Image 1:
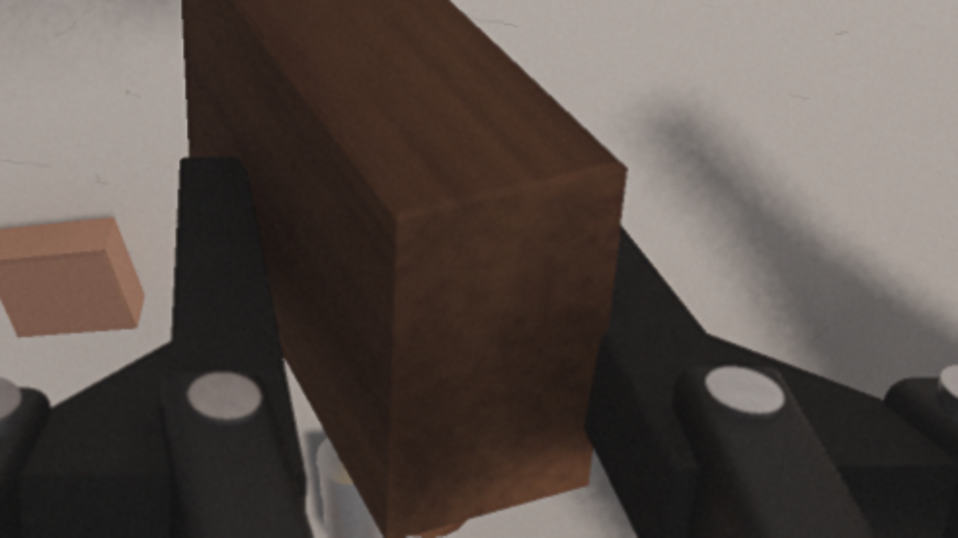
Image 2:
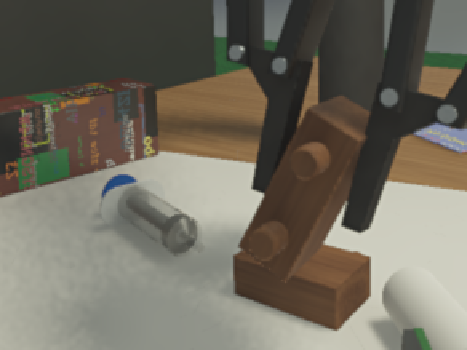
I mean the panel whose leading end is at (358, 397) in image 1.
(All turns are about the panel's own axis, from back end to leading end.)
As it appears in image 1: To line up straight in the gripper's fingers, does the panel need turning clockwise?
Yes
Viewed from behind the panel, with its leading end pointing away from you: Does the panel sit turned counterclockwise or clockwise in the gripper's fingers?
Counterclockwise
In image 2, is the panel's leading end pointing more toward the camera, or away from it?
Toward
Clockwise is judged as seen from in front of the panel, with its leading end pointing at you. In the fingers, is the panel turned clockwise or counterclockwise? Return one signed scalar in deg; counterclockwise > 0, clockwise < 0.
-15
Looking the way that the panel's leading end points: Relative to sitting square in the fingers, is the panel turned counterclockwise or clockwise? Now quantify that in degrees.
Counterclockwise, 15°
